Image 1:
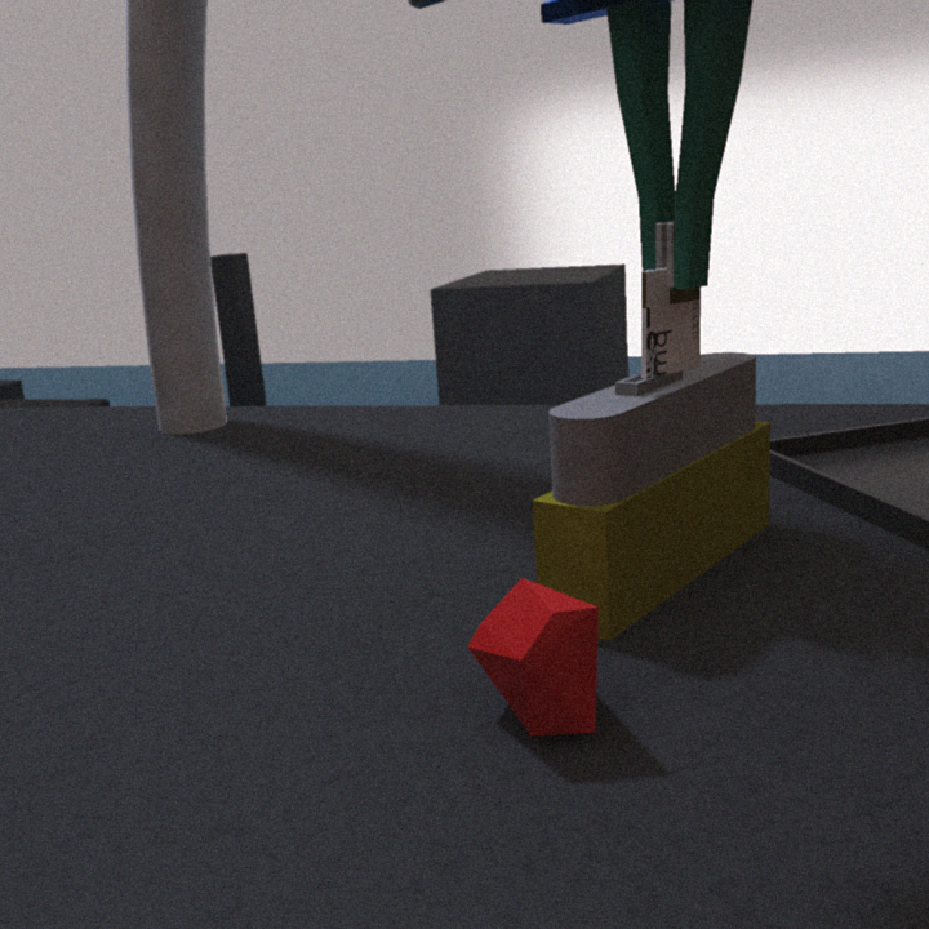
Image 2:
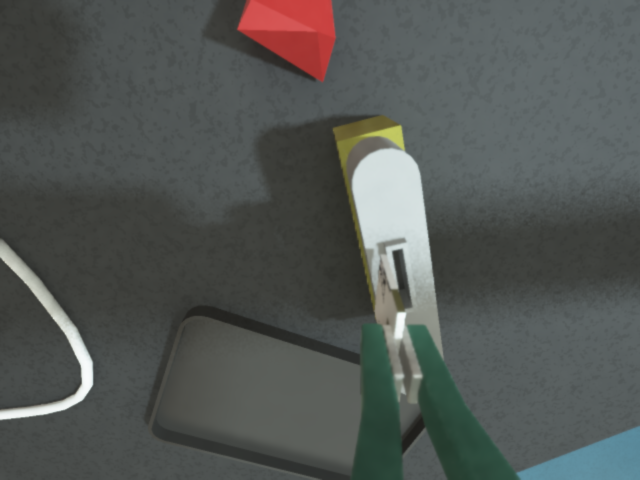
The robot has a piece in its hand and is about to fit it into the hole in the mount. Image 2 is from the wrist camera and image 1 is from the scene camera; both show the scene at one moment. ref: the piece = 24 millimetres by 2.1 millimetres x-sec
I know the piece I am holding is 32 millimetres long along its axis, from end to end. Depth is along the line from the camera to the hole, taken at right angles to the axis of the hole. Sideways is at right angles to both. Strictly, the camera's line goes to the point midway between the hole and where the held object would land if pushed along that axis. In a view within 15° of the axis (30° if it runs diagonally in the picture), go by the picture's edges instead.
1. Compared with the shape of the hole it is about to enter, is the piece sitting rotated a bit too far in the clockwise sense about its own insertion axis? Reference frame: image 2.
Yes
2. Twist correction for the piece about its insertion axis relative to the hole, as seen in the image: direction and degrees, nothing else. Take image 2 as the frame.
counterclockwise 15°
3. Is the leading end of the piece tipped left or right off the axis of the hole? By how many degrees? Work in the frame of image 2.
right, 1°
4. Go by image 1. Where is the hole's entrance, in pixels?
(649, 374)
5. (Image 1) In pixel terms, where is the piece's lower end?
(671, 372)
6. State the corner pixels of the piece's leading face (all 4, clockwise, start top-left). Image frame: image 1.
(641, 378), (694, 366), (700, 367), (646, 379)
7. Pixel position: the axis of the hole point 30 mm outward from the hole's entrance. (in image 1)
(647, 277)
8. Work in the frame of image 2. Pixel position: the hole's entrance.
(402, 280)
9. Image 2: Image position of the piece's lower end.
(380, 283)
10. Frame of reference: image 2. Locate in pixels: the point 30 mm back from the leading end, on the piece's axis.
(395, 342)
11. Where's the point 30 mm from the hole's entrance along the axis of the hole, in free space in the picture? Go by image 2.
(426, 336)
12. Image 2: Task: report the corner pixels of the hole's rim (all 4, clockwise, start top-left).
(391, 250), (402, 248), (412, 307), (402, 309)
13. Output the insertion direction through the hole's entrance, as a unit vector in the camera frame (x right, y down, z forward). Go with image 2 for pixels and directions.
[-0.01, -0.43, 0.90]
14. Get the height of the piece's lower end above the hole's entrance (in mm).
1.2 mm
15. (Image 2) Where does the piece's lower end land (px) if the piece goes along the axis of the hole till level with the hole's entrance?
(379, 282)
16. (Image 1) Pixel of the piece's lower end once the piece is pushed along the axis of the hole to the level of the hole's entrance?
(671, 376)
